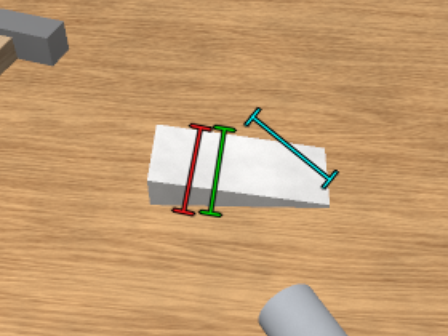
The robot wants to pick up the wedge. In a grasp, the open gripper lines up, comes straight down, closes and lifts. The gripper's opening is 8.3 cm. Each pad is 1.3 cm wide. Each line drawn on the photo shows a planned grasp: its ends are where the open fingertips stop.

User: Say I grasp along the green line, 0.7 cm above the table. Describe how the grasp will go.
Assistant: It's held firmly, and lifts cleanly.
